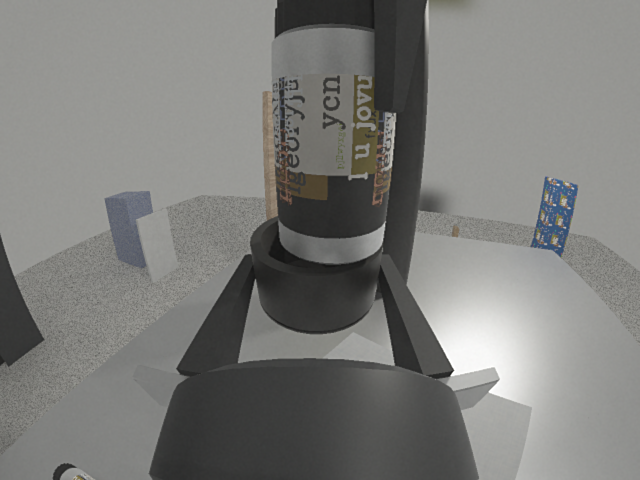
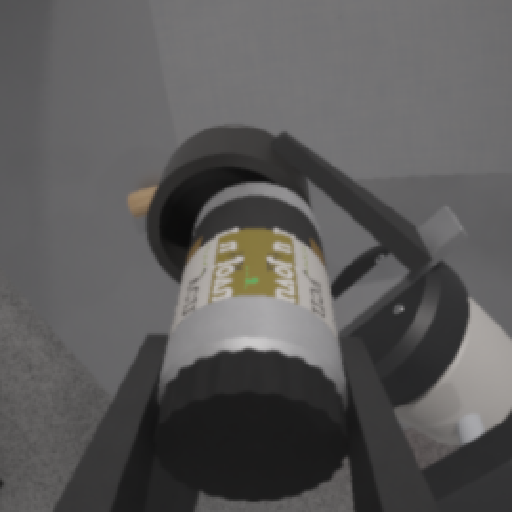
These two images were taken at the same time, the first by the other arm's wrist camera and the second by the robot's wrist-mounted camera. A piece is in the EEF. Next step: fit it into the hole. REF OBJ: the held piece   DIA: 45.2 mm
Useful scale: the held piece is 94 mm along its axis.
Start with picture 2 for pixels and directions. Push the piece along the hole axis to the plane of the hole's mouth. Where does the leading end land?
(256, 232)

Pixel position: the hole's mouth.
(229, 232)

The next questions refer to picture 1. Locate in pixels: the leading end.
(331, 237)

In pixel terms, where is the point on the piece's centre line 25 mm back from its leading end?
(332, 183)

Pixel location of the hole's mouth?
(316, 235)

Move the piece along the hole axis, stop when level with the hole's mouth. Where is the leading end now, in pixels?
(331, 243)

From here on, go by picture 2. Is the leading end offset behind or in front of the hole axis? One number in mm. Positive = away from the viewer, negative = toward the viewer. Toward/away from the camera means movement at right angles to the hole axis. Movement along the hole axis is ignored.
-1

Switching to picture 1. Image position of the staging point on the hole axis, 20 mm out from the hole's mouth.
(316, 195)

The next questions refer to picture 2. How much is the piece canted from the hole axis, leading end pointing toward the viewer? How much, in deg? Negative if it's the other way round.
0.0

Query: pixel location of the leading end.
(256, 236)

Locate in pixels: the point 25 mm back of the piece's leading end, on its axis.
(255, 275)

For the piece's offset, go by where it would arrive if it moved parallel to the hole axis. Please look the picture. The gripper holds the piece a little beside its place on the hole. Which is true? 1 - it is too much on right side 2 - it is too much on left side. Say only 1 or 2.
1

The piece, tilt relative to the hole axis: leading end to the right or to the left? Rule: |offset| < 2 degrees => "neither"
neither
